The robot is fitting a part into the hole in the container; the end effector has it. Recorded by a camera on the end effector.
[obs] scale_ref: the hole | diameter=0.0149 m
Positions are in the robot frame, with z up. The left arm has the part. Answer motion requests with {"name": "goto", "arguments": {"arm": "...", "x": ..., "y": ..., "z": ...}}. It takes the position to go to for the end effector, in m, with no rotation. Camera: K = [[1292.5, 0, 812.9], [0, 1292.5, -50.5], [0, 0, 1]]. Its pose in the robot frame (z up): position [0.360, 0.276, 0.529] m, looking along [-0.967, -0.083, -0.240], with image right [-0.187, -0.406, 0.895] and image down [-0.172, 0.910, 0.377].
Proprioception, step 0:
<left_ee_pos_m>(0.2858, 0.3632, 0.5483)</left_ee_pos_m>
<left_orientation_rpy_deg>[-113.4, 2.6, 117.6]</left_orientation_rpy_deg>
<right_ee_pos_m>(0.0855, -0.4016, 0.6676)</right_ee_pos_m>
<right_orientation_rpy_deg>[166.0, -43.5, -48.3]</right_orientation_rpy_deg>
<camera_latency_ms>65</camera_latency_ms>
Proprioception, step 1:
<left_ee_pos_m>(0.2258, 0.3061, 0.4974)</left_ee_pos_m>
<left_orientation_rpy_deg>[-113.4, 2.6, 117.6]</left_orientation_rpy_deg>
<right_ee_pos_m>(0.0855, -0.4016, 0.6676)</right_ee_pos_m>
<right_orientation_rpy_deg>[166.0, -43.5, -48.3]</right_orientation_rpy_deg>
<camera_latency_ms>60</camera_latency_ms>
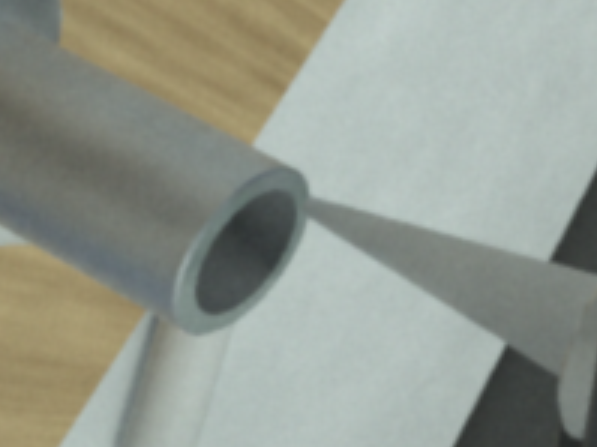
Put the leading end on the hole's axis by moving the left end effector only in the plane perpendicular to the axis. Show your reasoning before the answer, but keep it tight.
Now at (0.2258, 0.3061, 0.4974)
Move by (0.0043, 0.0063, 0.0000)
x: 0.2258 + 0.0043 = 0.2301
y: 0.3061 + 0.0063 = 0.3124
z: 0.4974 + 0.0000 = 0.4974
Answer: {"name": "goto", "arguments": {"arm": "left", "x": 0.2301, "y": 0.3124, "z": 0.4974}}
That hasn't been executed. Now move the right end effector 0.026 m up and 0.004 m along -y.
{"name": "goto", "arguments": {"arm": "right", "x": 0.0855, "y": -0.4056, "z": 0.6936}}
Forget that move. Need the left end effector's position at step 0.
(0.2858, 0.3632, 0.5483)
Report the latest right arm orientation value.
[166.0, -43.5, -48.3]
